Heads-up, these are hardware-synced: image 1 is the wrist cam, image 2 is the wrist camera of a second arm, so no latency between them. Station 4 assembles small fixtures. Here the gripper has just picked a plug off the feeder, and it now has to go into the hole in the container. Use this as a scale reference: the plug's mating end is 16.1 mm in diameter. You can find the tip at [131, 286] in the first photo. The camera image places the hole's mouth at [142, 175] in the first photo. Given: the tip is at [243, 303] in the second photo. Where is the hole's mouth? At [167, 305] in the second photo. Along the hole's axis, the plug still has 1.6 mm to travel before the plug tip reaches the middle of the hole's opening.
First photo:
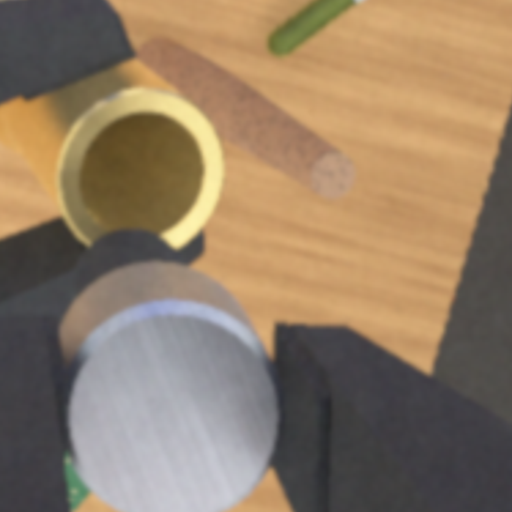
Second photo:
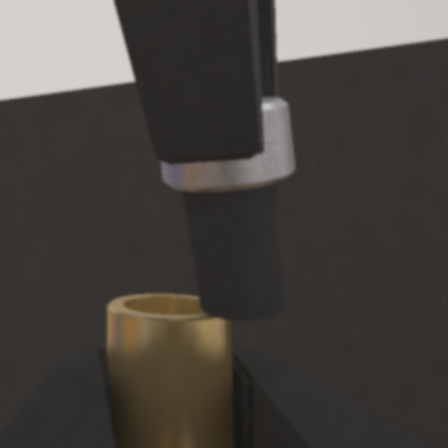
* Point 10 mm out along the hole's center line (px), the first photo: [168, 202]
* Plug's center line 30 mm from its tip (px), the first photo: [165, 391]
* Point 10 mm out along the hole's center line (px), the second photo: [167, 250]
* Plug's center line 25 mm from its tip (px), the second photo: [226, 164]
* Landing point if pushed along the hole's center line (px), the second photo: [243, 313]
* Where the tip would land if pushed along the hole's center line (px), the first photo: [127, 280]

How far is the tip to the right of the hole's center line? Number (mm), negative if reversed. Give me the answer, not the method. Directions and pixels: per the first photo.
-2

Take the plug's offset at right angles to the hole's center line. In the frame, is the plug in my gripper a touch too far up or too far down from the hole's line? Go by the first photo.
down

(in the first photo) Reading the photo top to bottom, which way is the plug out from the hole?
Toward the bottom

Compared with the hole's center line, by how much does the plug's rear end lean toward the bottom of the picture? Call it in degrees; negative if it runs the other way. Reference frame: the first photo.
-4

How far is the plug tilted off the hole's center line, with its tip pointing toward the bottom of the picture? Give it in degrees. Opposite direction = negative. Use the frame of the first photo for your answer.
4

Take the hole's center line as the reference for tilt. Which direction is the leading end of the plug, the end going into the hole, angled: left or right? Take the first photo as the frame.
right

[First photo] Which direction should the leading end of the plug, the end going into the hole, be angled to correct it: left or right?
left

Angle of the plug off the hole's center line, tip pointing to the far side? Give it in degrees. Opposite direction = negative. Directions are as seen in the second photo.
10

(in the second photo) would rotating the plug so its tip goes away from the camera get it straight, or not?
no

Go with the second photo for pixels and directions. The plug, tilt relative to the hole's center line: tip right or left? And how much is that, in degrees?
Right, 5 degrees

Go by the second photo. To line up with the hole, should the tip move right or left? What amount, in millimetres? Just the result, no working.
Left, 13 mm
